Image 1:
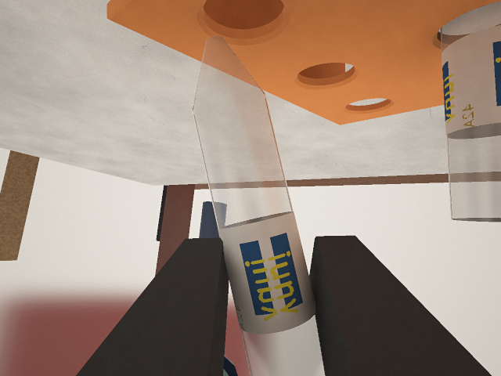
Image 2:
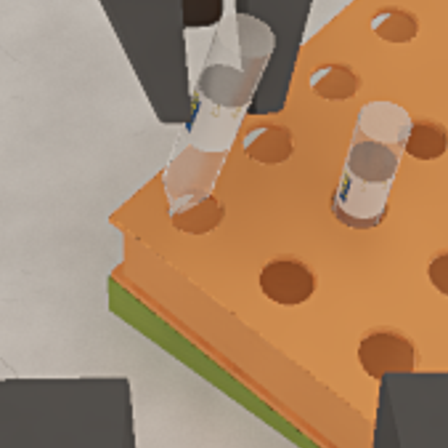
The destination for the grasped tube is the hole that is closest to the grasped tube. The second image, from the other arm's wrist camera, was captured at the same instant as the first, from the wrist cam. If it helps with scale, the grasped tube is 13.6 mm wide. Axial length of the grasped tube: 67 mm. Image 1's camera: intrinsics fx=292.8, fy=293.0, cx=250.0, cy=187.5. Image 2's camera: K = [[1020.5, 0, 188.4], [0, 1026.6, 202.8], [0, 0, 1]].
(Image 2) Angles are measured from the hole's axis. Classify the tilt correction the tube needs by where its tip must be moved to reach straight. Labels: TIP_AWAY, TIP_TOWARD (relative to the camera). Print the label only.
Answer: TIP_AWAY
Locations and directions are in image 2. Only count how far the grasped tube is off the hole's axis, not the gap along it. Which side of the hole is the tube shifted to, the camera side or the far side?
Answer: The camera side, 2.2 mm.
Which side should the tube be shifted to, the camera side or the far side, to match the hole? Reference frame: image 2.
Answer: The far side, 2.2 mm.
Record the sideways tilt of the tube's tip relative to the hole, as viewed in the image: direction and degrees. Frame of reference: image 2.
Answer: Left, 11°
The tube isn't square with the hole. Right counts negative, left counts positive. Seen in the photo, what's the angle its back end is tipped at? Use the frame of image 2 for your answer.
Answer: -11°
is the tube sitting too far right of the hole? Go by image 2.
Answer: no
